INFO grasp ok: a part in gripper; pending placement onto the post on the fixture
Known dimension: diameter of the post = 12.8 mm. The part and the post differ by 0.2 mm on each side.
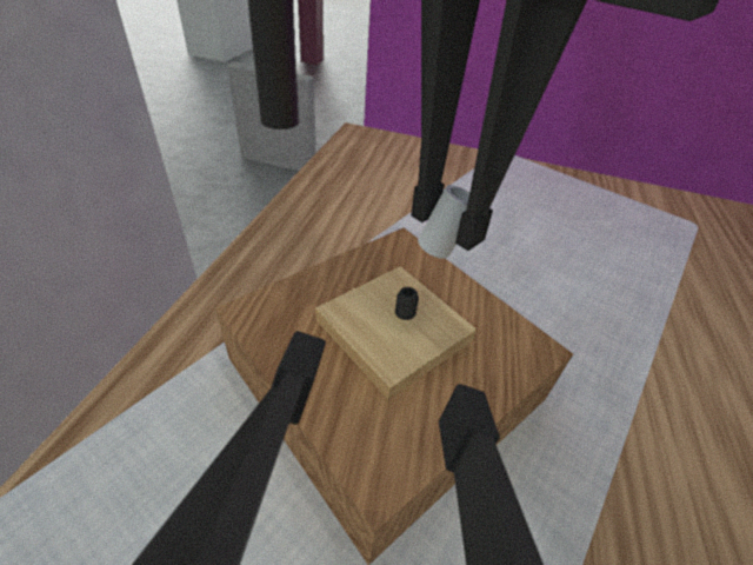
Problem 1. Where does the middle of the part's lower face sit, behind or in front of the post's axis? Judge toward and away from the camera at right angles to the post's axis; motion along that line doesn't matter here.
behind
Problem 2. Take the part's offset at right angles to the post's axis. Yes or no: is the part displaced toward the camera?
No
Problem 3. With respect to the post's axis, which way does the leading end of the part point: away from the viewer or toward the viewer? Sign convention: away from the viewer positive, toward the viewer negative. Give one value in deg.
-7
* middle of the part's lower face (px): [434, 246]
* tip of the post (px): [408, 292]
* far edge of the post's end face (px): [409, 286]
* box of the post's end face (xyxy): [399, 286, 417, 298]
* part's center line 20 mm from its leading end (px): [452, 214]
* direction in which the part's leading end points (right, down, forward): [-0.38, 0.73, 0.57]
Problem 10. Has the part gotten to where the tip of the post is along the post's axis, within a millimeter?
no
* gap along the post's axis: 32.2 mm
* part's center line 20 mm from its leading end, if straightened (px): [440, 213]
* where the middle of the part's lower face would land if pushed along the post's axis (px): [424, 292]
